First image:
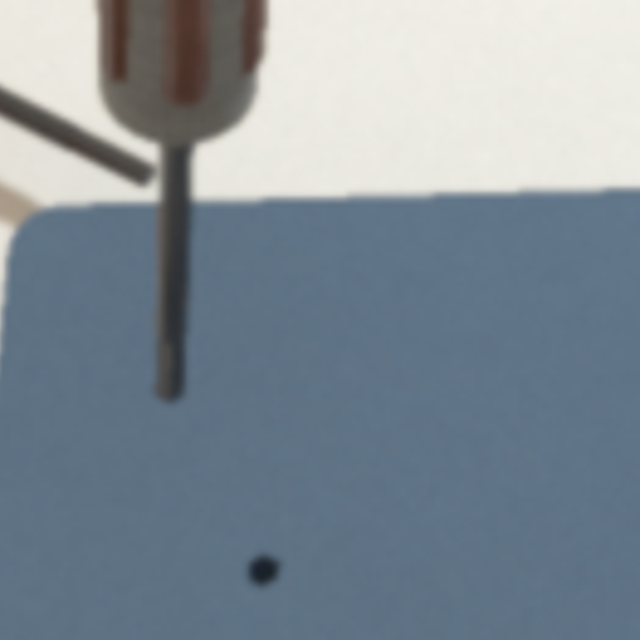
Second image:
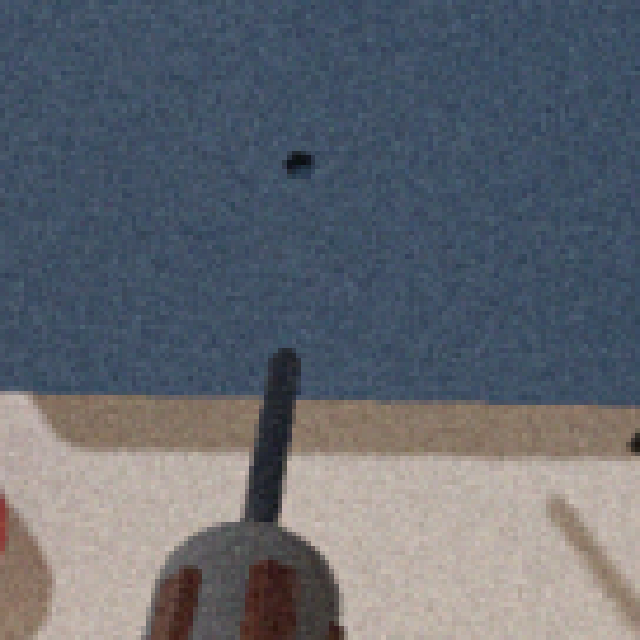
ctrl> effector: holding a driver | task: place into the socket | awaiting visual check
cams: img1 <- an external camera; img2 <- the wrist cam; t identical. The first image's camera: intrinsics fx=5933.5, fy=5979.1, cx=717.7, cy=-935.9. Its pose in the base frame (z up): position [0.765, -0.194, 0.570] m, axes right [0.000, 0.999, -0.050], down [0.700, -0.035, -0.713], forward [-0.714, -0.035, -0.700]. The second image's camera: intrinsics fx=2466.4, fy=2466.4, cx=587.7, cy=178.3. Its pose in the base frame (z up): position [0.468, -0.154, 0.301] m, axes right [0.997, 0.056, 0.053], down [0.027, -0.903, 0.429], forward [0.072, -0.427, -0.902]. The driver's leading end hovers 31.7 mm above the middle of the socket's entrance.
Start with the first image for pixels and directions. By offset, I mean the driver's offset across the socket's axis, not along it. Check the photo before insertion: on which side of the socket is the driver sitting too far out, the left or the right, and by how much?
The left, 5 mm
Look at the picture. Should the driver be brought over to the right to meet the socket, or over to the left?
right
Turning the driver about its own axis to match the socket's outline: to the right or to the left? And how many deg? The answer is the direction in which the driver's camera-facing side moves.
Unclear from this view: probably between 5° left and 32° right. I'd look again from closer, or from another side.
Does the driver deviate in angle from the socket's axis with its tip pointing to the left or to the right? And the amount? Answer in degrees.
7° left
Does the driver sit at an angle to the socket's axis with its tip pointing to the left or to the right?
left
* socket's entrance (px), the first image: (263, 570)
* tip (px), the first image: (169, 390)
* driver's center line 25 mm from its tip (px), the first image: (174, 234)
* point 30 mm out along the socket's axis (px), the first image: (230, 396)
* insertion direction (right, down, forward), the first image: [0.05, 0.71, 0.70]
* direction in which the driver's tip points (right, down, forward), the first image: [-0.08, 0.71, 0.70]
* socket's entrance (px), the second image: (300, 165)
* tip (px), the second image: (285, 361)
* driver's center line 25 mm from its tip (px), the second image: (267, 474)
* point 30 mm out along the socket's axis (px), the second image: (283, 302)
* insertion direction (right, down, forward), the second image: [-0.05, -0.43, 0.90]
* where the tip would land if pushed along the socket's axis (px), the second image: (302, 212)
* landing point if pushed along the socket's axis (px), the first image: (207, 574)
